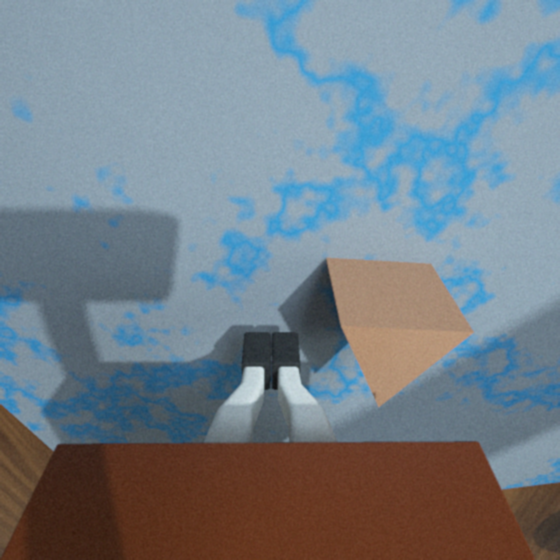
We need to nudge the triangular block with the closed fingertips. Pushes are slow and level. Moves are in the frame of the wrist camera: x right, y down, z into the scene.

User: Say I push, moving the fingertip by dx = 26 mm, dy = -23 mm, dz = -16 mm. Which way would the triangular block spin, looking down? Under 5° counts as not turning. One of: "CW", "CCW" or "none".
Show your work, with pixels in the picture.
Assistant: The push goes from (271, 344) to (352, 281).
In the picture, it goes mostly right.
The center of mass is at (383, 318). Projected to the push's height, it's at (379, 310).
The push's line passes above the center of mass.
Pushing right, above the center of mass, turns it clockwise.
Answer: CW
